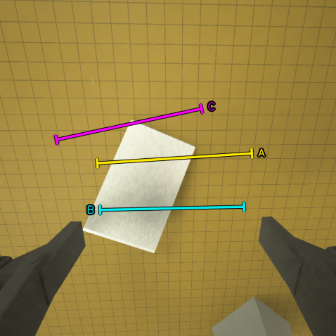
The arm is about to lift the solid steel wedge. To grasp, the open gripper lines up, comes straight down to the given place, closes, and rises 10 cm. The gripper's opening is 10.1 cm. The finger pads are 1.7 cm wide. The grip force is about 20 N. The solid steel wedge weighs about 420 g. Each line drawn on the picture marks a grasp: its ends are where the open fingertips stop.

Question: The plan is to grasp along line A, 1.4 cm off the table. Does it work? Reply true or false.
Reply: false
